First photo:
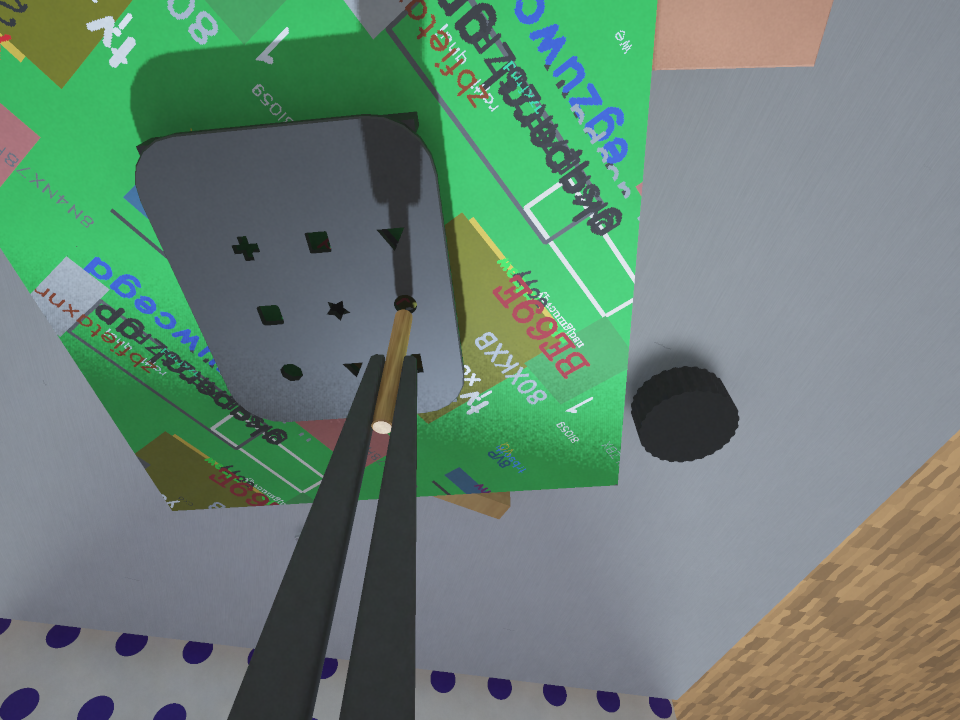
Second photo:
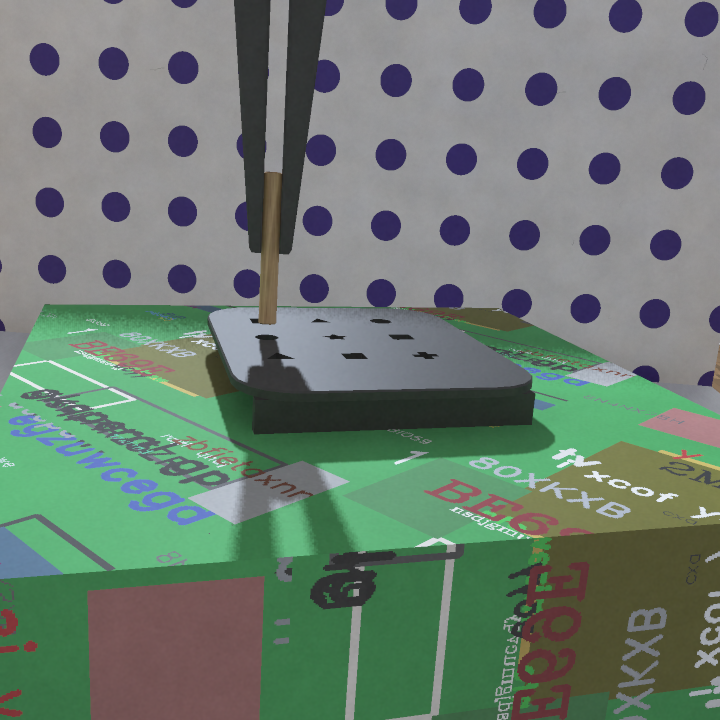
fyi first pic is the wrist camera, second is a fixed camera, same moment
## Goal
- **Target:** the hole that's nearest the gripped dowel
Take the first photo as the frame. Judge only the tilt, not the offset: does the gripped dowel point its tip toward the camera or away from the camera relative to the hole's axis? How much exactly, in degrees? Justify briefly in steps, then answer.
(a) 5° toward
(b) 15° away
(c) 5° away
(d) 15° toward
If it were straight, the gripped dowel would be seen about 33° from end-on
It's seen about 38° from end-on
Its tail end leans 38 - 33 = 5° away from the camera, so its tip points toward the camera
Answer: a

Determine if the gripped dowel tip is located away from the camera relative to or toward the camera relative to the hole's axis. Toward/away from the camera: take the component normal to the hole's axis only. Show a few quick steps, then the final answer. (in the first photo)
The first photo: tip at (404, 315), hole at (405, 304)
The second photo: tip at (267, 323), hole at (266, 337)
Let g be the gap along the axis, d the offset away from the first photo's camera, and s the offset to the right in the first photo
s ≈ 0.2 mm
In the first photo it looks 2.8 mm out along the axis: 0.52 g + 0.85 d = 2.8
In the second photo it looks 3.4 mm out along the axis: 0.97 g + 0.23 d + 0.04 s = 3.4
Solving: g = 3.2 mm, d = 1.4 mm
Answer: Away
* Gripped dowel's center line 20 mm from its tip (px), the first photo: (393, 369)
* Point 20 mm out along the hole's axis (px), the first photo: (395, 349)
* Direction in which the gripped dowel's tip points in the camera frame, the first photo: [0.02, -0.67, 0.74]
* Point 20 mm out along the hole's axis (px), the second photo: (269, 258)
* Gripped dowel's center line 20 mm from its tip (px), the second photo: (270, 244)
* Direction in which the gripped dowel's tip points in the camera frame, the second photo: [-0.06, 0.99, 0.16]
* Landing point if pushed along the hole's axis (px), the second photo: (266, 336)
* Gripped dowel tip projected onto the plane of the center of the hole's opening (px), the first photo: (405, 309)
